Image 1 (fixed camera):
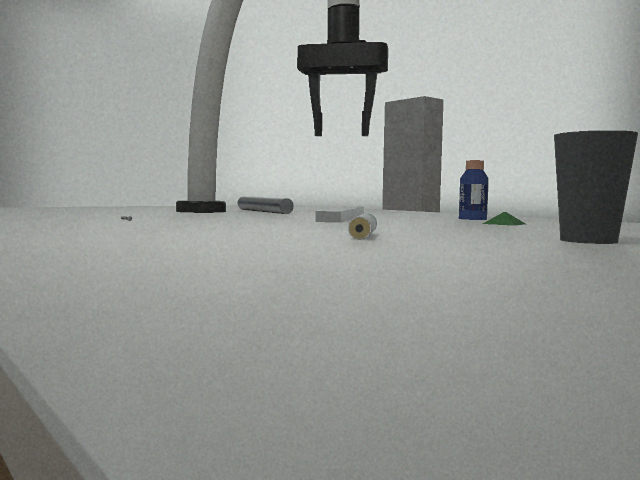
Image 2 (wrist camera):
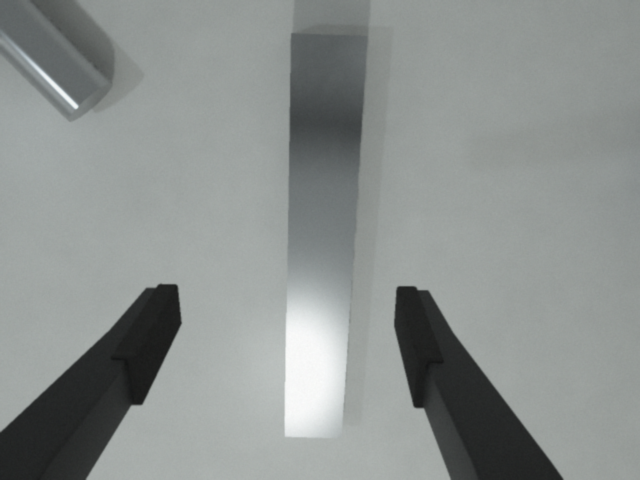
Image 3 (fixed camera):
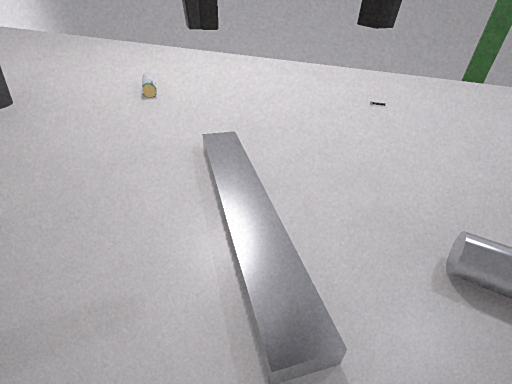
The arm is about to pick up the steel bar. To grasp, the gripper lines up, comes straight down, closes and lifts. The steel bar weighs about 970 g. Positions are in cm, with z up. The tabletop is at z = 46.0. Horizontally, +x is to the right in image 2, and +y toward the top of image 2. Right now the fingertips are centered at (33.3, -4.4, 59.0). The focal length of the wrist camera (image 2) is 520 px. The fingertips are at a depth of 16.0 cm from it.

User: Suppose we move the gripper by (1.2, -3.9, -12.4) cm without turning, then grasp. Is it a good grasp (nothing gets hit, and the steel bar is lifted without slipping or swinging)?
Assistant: Yes.

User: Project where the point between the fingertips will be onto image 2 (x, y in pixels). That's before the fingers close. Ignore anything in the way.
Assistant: (323, 259)

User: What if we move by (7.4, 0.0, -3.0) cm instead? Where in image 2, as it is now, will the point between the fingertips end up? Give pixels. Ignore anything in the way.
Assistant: (499, 265)

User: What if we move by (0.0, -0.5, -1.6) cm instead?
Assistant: (290, 296)
